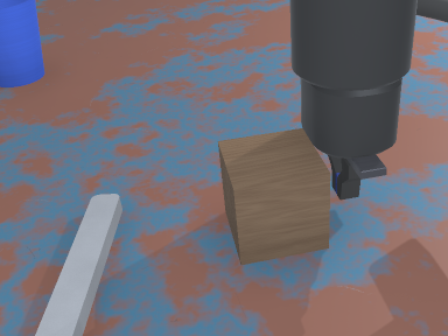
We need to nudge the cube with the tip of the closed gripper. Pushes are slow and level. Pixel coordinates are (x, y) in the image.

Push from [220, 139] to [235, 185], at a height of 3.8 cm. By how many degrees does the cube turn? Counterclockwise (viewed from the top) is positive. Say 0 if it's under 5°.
37
